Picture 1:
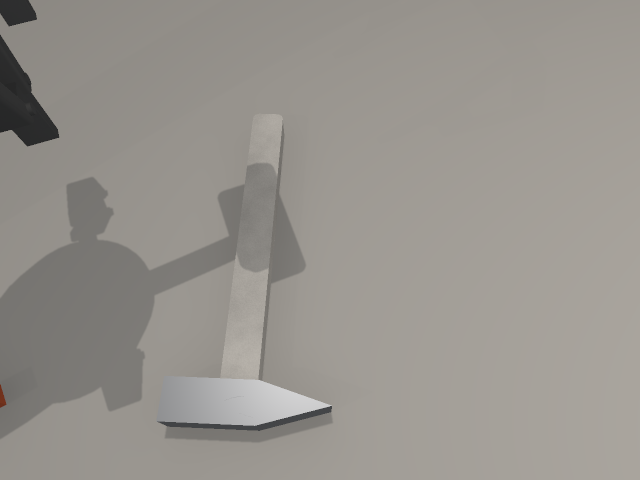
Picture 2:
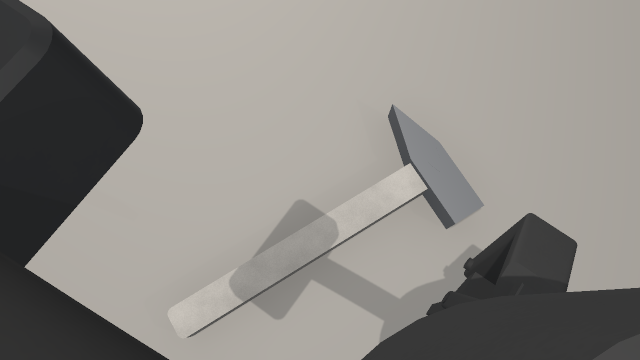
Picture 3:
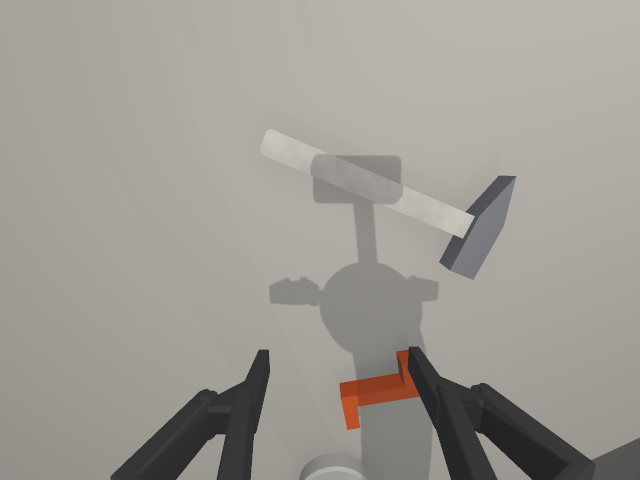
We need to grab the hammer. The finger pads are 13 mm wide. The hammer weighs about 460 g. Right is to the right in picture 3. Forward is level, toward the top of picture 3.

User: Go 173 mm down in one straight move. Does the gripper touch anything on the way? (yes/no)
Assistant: yes
